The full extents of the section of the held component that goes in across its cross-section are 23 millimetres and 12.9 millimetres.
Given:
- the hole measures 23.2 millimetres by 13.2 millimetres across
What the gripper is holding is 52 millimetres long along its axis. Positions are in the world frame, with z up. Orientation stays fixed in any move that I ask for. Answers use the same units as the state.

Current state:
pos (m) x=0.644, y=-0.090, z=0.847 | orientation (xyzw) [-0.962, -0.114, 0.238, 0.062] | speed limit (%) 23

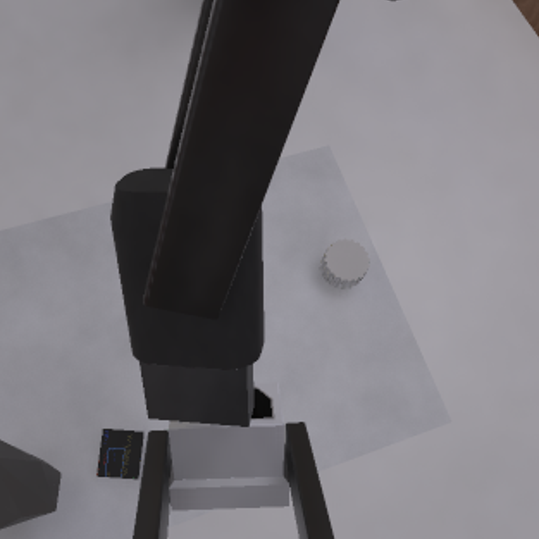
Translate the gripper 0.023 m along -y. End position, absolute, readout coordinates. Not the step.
x=0.644, y=-0.113, z=0.847
